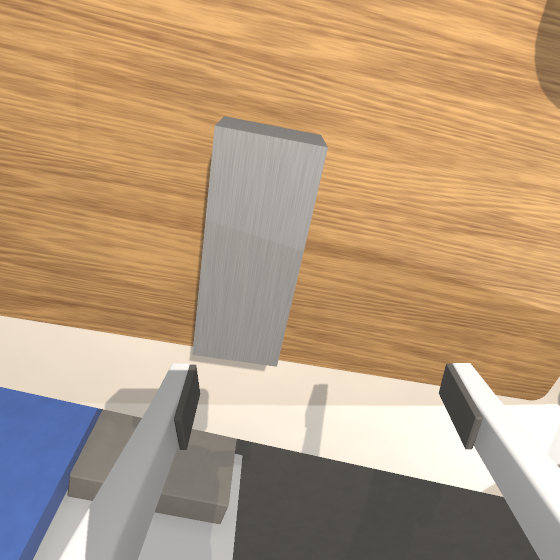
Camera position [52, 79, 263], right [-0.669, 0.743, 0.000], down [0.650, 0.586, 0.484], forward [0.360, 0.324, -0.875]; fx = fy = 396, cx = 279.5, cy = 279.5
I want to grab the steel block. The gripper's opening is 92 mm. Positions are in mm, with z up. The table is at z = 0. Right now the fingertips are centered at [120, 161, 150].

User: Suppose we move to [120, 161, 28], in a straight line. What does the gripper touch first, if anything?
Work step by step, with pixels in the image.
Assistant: Path of the gripper's tip: [320, 378] to [303, 246]
Height above the table: 150 mm to 28 mm
After 110 mm, a finger hits the steel block at [227, 265].
Answer: The steel block

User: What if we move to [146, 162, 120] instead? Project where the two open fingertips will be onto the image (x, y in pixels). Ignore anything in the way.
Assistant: [178, 366] and [375, 365]

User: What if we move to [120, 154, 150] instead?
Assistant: [183, 369] and [430, 368]

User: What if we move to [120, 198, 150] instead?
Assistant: [272, 424] and [497, 424]

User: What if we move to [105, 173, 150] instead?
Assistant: [247, 372] and [493, 372]

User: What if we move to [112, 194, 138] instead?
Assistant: [278, 388] and [495, 387]

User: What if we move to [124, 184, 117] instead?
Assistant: [244, 359] and [438, 358]

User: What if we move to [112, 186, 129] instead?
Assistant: [264, 365] and [474, 364]

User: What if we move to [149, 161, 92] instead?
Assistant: [185, 332] and [358, 332]
